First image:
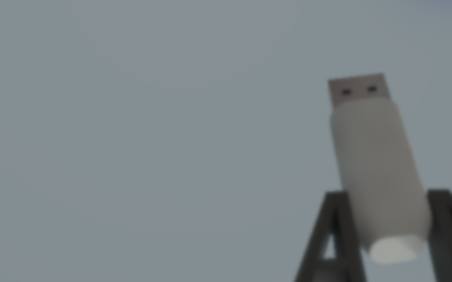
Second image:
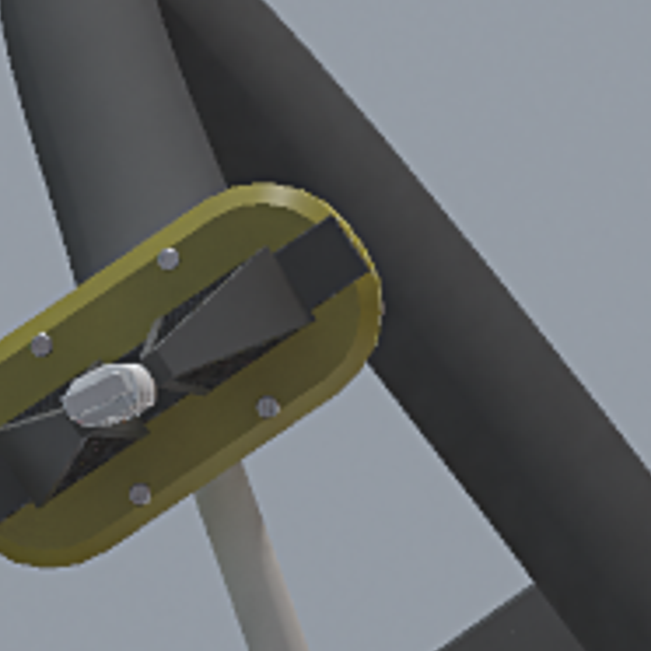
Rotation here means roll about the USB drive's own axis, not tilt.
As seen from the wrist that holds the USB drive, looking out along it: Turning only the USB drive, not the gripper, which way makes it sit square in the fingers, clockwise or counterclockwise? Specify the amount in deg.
9° clockwise
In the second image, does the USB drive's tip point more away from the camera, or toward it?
Toward
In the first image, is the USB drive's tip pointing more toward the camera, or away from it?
Away
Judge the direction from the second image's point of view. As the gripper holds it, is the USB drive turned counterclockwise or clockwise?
Clockwise
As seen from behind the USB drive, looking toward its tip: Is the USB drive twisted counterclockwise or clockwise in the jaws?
Counterclockwise
